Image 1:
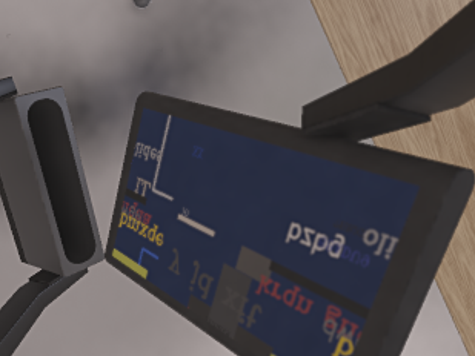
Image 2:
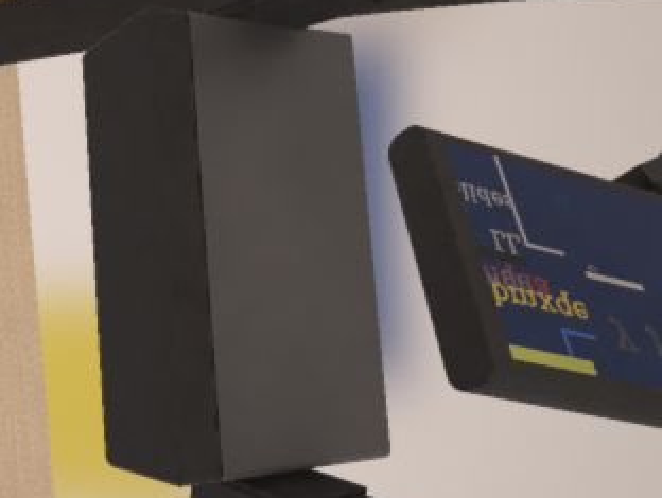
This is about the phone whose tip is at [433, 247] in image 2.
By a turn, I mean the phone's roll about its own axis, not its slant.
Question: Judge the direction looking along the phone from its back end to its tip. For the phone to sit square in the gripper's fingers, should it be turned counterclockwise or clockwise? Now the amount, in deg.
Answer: clockwise, 2°
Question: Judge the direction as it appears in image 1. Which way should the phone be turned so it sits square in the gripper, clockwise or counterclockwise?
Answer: clockwise
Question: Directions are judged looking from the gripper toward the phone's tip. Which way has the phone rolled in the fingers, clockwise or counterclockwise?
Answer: counterclockwise
